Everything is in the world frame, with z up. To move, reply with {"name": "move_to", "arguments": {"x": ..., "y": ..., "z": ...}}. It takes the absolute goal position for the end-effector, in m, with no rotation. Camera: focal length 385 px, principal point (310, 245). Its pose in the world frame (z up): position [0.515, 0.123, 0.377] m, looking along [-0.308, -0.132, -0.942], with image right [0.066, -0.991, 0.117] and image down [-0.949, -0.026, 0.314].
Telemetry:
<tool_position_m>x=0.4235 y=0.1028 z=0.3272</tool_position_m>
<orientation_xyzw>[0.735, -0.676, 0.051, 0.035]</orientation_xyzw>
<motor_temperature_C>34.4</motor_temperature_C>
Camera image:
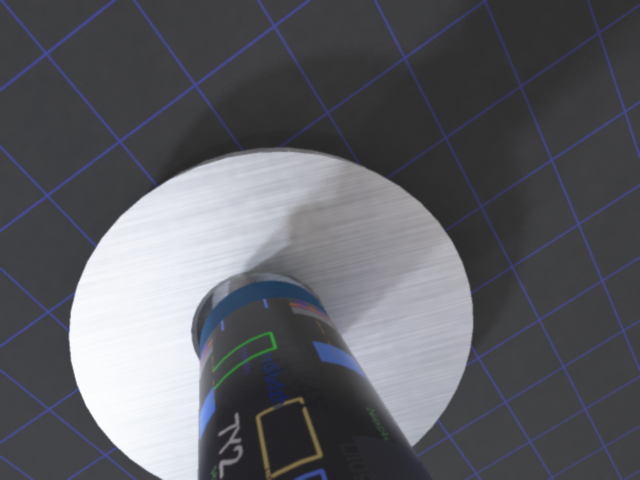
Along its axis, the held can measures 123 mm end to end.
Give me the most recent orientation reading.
[0.735, -0.676, 0.051, 0.035]
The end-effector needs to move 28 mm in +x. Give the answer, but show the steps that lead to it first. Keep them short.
Now at x=0.4235 y=0.1028 z=0.3272
Move by x=0.0280 y=0.0000 z=0.0000
x: 0.4235 + 0.0280 = 0.4515
y: 0.1028 + 0.0000 = 0.1028
z: 0.3272 + 0.0000 = 0.3272
=> {"name": "move_to", "arguments": {"x": 0.4515, "y": 0.1028, "z": 0.3272}}
